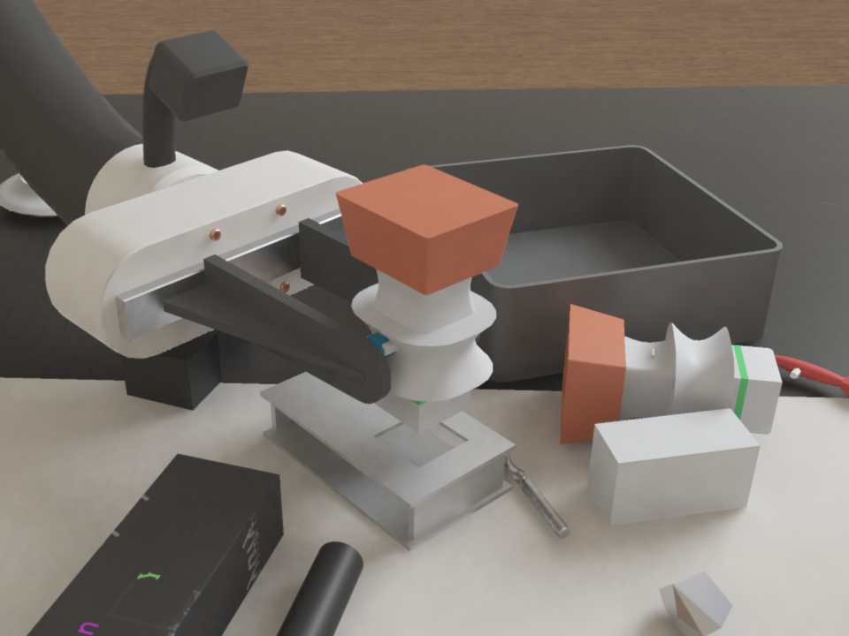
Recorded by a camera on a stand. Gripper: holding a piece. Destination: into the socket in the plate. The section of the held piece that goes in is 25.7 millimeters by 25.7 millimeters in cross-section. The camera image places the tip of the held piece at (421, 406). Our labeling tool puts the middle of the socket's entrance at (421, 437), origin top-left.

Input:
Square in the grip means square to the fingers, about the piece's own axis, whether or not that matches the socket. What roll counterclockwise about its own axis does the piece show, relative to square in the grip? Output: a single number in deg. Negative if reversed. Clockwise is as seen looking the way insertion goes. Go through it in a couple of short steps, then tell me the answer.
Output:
Across its bottom, its midline runs from (396, 418) to (444, 394)
Square in the fingers, that would run from (398, 420) to (443, 393)
So it's rolled about 5° clockwise
So: -5
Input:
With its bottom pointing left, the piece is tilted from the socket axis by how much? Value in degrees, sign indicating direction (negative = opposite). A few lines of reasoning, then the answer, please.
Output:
Bottom at (421, 406)
50 mm back along its center line: (424, 289)
If it were straight, that would be at (423, 289)
The difference has a component of 0.5 px right
At about 2.84 px/mm, that's 0.5 / 2.84 = 0.2 mm
Its upper end leans asin(0.2 / 50) = 0° that way
So: 0
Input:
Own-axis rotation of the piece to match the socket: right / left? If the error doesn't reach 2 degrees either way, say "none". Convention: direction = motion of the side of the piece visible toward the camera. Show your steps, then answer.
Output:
Across its bottom, its midline runs from (396, 418) to (444, 394)
Matched to the socket, that would run from (396, 418) to (444, 394)
So it's rolled about 0°
So: none
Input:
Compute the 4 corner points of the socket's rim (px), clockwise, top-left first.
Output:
(373, 435), (423, 410), (469, 440), (418, 467)
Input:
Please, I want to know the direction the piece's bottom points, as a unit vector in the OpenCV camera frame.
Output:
[-0.02, 0.87, 0.50]
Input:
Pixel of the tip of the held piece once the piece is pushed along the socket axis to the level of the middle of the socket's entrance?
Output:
(420, 438)
